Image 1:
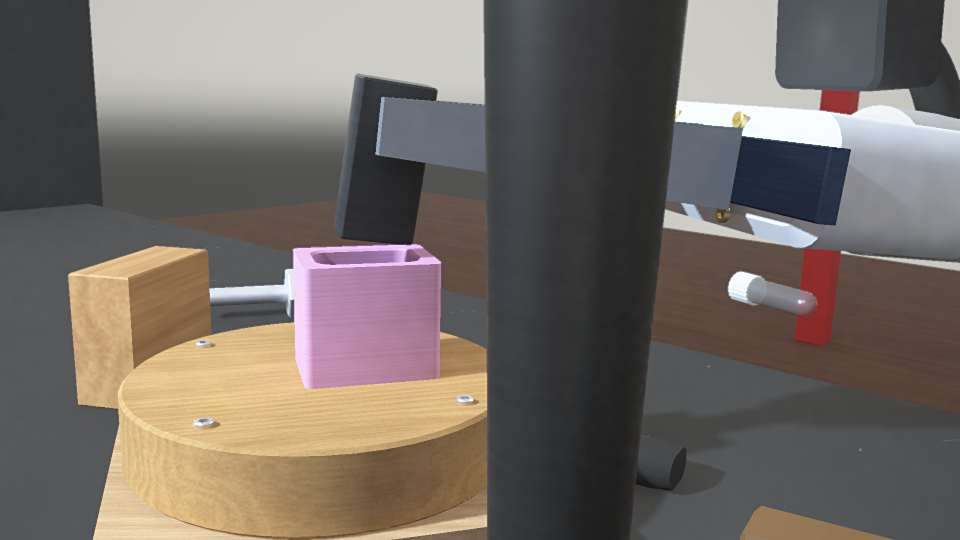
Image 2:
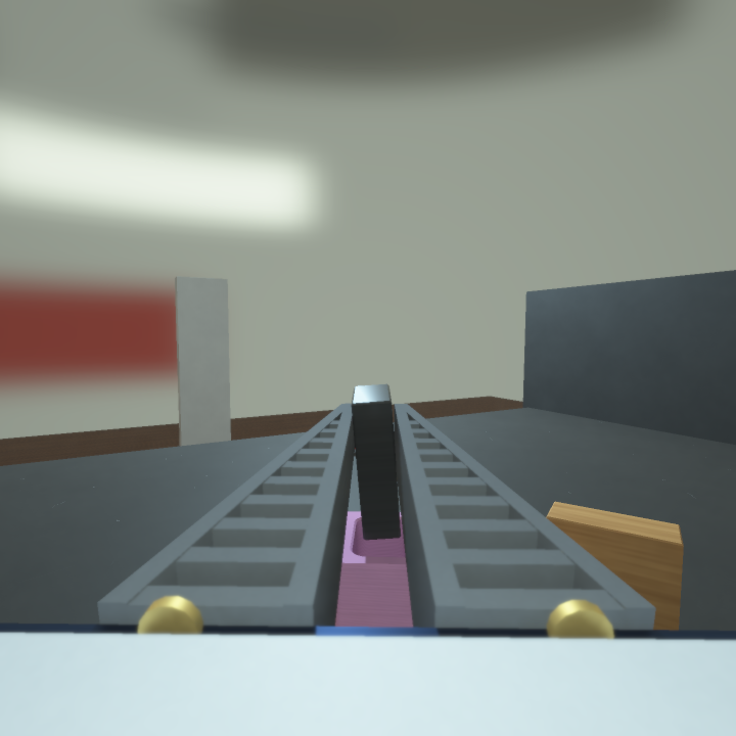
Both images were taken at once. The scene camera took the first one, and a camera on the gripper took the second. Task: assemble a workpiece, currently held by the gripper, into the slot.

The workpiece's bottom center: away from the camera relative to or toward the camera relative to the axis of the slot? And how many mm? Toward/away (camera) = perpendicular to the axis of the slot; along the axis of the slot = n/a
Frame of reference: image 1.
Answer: 0 mm
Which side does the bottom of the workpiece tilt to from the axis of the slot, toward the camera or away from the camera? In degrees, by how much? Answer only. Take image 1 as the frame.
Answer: away, 3°
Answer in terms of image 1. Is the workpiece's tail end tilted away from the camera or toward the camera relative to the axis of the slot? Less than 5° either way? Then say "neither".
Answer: neither
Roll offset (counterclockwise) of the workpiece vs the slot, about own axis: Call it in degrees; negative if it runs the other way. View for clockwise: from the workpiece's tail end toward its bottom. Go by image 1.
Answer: 1
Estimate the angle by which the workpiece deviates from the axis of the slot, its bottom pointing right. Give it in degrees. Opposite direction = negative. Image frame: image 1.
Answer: -8
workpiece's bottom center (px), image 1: [372, 237]
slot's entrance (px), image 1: [365, 255]
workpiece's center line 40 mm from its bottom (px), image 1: [396, 82]
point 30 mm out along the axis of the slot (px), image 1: [365, 140]
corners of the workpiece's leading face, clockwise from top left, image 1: [335, 229], [401, 236], [410, 245], [341, 239]
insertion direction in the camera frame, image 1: [-0.03, 0.98, 0.22]
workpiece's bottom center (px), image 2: [381, 521]
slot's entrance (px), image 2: [383, 534]
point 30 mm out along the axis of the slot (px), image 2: [383, 438]
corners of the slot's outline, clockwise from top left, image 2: [357, 516], [410, 517], [415, 556], [350, 555]
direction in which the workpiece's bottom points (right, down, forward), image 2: [0.08, 0.98, 0.21]
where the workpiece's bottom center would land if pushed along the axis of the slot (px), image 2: [381, 537]
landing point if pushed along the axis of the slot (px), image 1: [372, 256]
